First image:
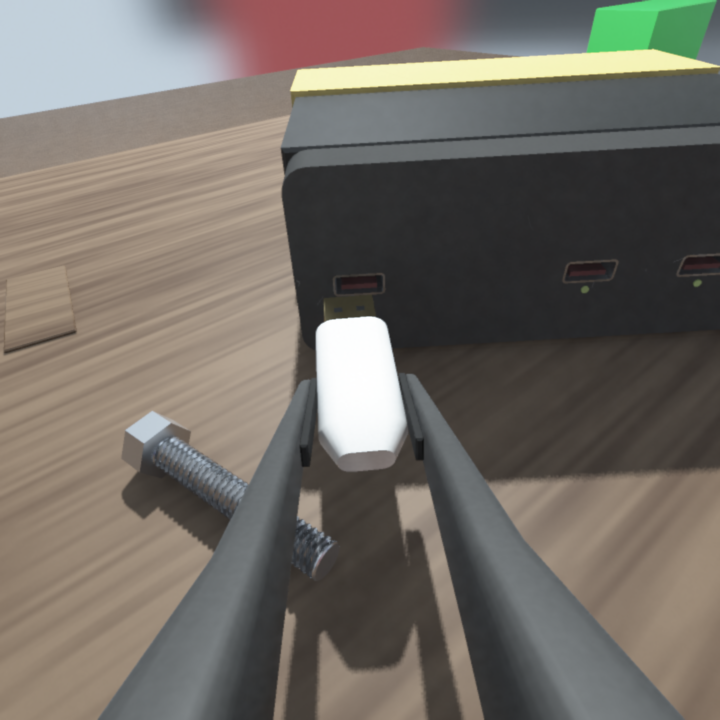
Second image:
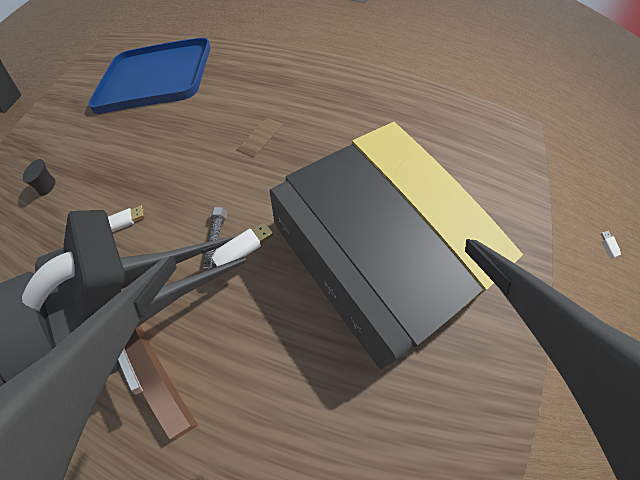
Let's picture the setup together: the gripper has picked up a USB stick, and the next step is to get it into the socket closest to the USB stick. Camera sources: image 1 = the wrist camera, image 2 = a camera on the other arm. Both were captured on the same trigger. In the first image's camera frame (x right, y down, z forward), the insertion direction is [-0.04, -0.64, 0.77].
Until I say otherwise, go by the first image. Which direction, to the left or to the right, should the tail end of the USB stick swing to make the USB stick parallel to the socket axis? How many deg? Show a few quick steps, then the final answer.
Tip at [348, 303]
30 mm back along its center line: [358, 387]
If it were straight, that would be at [351, 384]
The difference has a component of 6.2 px to the right
At about 4.99 px/mm, that's 6.2 / 4.99 = 1.2 mm
Its tail end leans asin(1.2 / 30) = 2° that way, so its tip points to the left
So: 2° left
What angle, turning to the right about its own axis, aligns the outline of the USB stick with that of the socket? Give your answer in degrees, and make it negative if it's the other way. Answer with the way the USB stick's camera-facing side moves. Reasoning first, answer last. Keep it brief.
Across its tip, its midline runs from [324, 305] to [372, 301]
Matched to the socket, that would run from [324, 305] to [372, 301]
So it's rolled about 0°
So: 0
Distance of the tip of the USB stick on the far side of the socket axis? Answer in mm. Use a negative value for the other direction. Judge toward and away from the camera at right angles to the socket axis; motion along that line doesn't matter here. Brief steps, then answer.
The first image: tip at [348, 303], socket at [359, 284]
The second image: tip at [269, 228], socket at [283, 225]
Let g be the gap along the axis, d the offset away from the first image's camera, and s the offset to the right in the first image
s ≈ -3.1 mm
In the first image it looks 4.3 mm out along the axis: 0.51 g + 0.86 d + 0.02 s = 4.3
In the second image it looks 10.7 mm out along the axis: 0.98 g + 0.19 d - 0.1 s = 10.7
Solving: g = 10.9 mm, d = -1.4 mm
So: -1.4
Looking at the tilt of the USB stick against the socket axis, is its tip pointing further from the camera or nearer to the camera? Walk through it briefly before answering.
If it were straight, the USB stick would be seen about 33° from end-on
It's seen about 34° from end-on
Its tail end leans 34 - 33 = 1° further from the camera, so its tip points nearer to the camera
So: nearer
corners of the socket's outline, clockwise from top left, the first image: [334, 277], [383, 274], [383, 291], [336, 294]
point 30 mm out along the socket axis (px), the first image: [364, 354]
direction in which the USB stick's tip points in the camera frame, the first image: [-0.08, -0.66, 0.75]
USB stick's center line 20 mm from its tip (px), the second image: [246, 242]
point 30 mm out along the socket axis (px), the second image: [249, 244]
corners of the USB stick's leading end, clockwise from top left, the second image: [264, 221], [273, 232], [273, 235], [265, 224]
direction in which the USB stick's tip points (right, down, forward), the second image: [0.80, -0.53, 0.28]
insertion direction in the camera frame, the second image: [0.83, -0.48, 0.29]
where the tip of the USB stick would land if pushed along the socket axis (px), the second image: [281, 221]
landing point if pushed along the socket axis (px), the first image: [347, 281]
